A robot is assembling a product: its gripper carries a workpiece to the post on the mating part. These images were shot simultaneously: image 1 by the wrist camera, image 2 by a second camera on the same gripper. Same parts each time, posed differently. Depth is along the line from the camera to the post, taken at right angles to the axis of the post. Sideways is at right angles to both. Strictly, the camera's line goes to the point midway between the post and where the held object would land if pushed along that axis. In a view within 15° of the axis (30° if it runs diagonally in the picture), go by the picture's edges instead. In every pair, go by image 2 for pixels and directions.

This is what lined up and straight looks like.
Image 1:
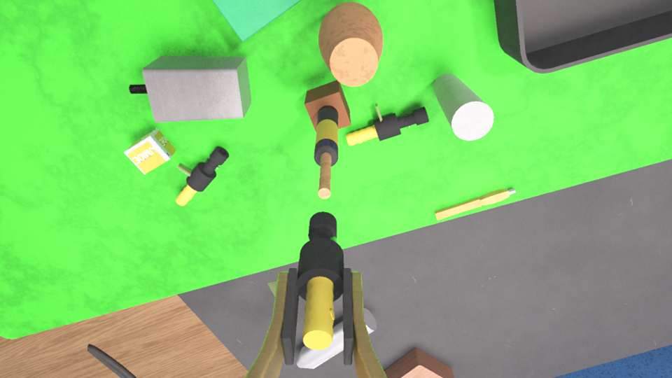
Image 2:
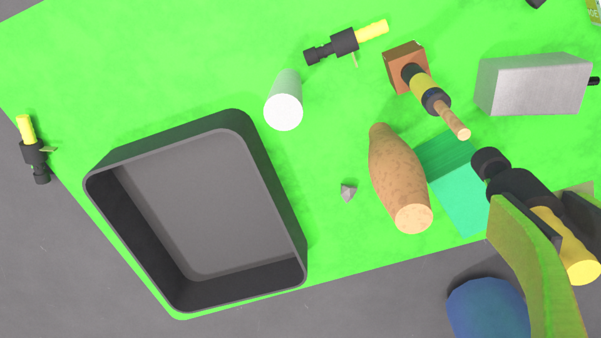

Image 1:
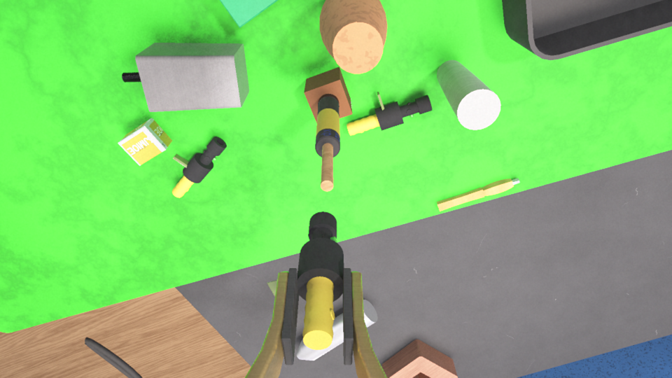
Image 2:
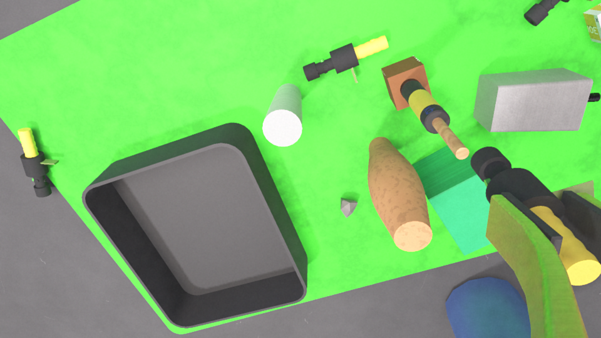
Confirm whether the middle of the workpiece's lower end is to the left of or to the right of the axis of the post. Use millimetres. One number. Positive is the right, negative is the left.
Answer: 4.9
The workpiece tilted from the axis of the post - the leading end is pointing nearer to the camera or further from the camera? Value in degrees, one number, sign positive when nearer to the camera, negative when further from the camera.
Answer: 1.4
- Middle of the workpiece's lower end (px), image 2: [485, 159]
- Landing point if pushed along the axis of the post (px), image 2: [468, 140]

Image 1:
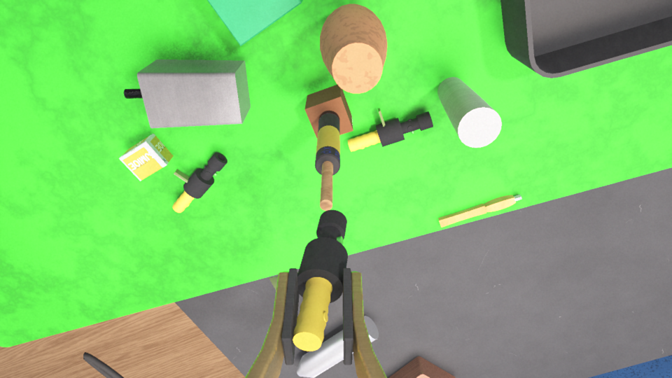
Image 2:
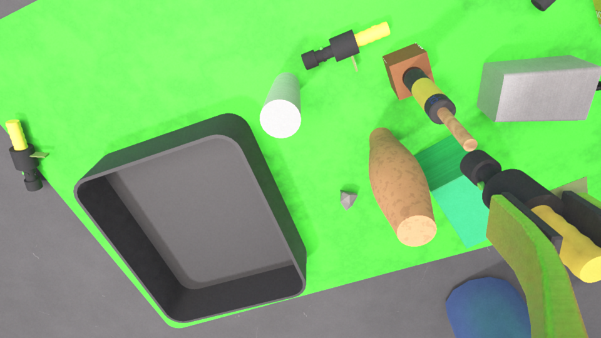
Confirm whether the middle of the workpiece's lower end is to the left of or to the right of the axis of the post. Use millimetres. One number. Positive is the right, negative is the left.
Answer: -2.9
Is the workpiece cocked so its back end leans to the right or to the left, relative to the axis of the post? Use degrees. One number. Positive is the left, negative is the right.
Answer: -6.7
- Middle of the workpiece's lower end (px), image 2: [474, 162]
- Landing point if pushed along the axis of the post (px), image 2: [461, 147]
